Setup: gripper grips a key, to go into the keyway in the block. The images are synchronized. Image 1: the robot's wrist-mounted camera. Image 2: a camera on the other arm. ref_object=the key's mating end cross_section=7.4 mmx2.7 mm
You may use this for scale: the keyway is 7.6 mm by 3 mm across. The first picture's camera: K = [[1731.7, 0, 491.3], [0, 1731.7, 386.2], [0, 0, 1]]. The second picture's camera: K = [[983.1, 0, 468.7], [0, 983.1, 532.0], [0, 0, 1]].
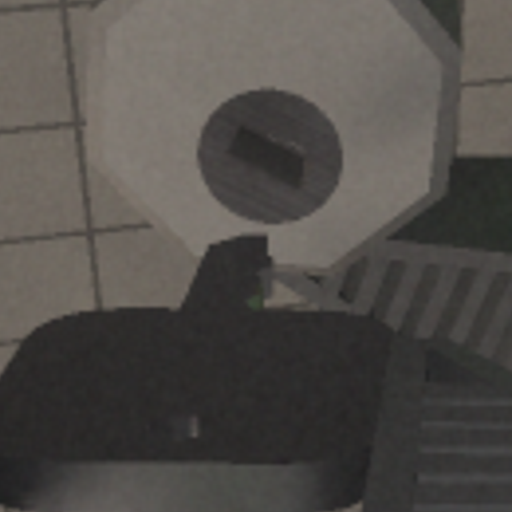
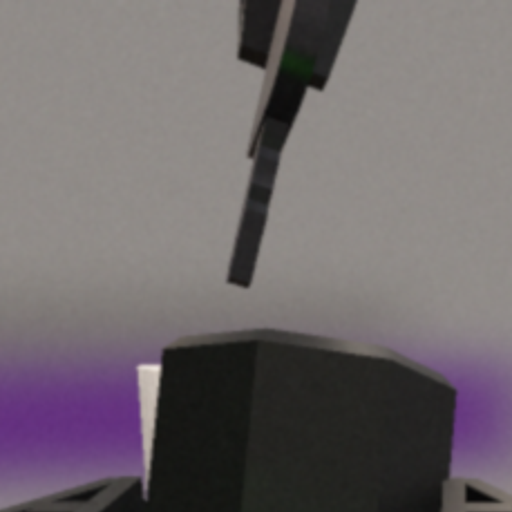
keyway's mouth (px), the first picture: (270, 157)
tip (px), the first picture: (255, 249)
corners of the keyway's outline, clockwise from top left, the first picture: (240, 126), (314, 163), (300, 188), (226, 152)
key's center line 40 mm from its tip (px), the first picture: (186, 436)
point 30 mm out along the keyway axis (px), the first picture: (245, 306)
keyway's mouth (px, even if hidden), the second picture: (274, 362)
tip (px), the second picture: (238, 282)
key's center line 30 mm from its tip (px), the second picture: (289, 60)
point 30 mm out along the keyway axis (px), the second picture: (298, 123)
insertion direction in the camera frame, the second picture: [-0.08, 0.99, -0.08]
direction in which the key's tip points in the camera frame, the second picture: [-0.18, 0.97, -0.16]
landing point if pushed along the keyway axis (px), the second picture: (231, 357)
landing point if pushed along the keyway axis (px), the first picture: (262, 207)
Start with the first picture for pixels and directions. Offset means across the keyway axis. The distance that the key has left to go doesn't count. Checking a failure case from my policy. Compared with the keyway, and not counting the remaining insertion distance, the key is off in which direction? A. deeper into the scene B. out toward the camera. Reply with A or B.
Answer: A
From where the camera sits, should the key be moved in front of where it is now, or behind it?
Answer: in front
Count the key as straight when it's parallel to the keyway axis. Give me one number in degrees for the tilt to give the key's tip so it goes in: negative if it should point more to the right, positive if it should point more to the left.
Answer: +4°
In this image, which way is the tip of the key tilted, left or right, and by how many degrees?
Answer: Right, 4 degrees
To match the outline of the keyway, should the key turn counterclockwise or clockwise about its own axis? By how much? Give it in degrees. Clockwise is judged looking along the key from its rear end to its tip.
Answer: clockwise, 28°
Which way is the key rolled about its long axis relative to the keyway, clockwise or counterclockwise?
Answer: counterclockwise
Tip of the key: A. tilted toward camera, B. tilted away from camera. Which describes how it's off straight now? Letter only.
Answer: B
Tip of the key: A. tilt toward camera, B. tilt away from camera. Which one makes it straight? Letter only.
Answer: A
